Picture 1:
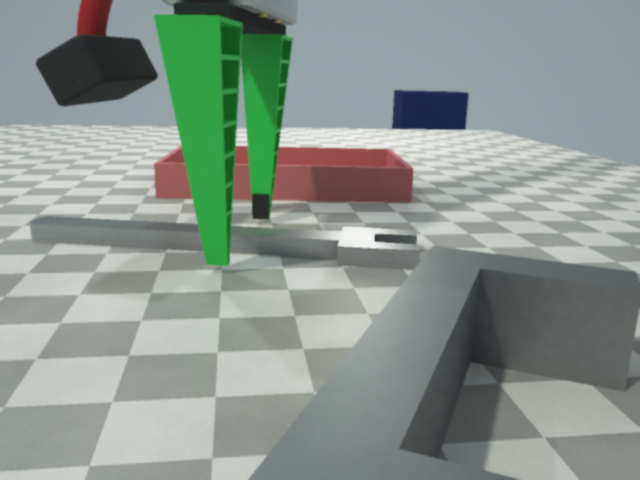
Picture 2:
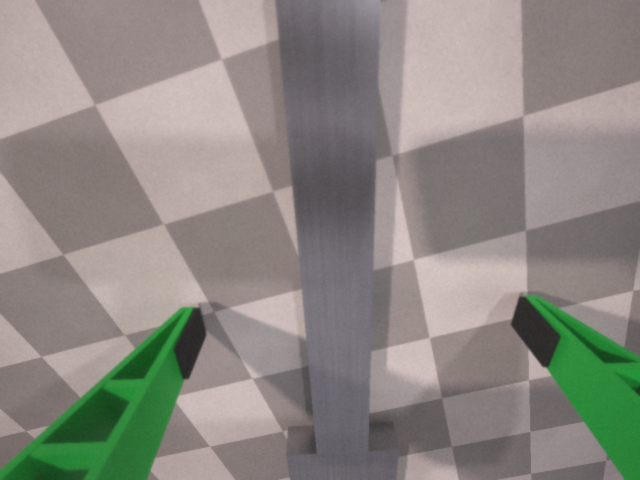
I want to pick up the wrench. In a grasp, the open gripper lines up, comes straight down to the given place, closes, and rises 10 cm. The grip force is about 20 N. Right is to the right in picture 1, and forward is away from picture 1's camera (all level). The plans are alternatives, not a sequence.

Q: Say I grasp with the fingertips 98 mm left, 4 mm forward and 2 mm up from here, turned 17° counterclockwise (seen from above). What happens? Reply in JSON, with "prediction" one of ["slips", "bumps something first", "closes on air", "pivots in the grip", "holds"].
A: {"prediction": "pivots in the grip"}

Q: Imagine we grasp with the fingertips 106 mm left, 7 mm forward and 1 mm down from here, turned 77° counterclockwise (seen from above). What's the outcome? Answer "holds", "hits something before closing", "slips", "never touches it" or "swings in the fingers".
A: hits something before closing

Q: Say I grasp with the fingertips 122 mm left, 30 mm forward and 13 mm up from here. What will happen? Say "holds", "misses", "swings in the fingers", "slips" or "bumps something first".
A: misses

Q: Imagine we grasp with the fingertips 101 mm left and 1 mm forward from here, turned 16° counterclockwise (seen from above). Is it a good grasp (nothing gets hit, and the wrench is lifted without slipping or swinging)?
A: No.

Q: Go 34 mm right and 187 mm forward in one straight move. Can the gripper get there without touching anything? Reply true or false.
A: false

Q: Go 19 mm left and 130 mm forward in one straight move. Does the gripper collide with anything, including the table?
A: Yes.

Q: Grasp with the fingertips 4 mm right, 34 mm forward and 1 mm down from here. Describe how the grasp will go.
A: A finger hits the wrench on the way in.
